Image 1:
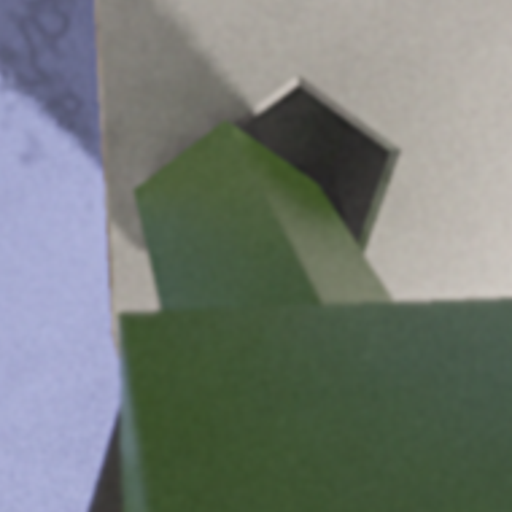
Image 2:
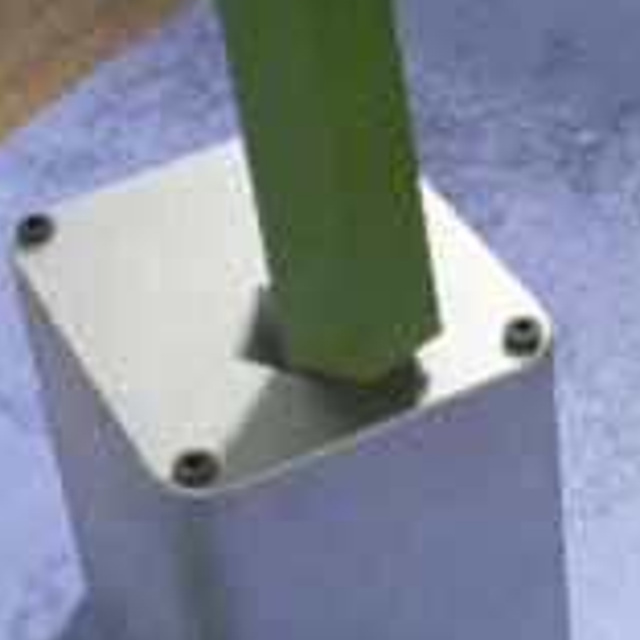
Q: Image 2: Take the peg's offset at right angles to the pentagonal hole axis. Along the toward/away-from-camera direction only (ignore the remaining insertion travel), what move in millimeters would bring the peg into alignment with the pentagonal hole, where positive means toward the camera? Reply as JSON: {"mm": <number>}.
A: {"mm": -6.9}
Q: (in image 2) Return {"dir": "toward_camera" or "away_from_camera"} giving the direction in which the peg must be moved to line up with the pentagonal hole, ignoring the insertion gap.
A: {"dir": "away_from_camera"}
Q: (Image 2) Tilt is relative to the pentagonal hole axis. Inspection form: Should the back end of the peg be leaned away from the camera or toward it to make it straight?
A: The back end should be leaned 6.5° toward the camera.
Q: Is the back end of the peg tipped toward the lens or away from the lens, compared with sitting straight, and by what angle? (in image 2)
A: Away from the lens, 6.5°
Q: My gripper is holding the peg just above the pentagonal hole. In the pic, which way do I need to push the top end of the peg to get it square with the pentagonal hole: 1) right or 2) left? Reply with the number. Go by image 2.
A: 1
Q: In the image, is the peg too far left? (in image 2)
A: No
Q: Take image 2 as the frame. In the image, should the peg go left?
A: Yes
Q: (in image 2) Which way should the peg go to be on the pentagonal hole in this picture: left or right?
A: left
